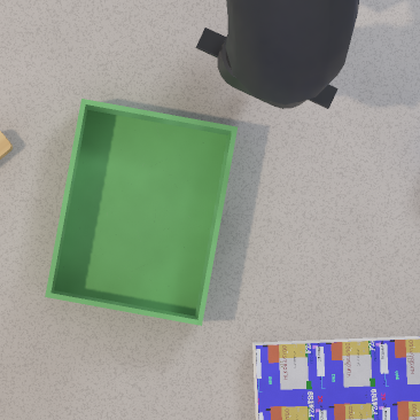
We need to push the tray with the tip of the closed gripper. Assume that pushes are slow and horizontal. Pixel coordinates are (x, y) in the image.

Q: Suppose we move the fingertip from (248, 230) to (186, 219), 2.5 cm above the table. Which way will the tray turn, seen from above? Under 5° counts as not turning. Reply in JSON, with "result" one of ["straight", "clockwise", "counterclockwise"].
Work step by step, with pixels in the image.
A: In the image, it goes mostly left.
The center of mass is at (141, 212).
The push's line passes through the center of mass.
Pushing left, through the center of mass, slides it with almost no turn.
Answer: {"result": "straight"}
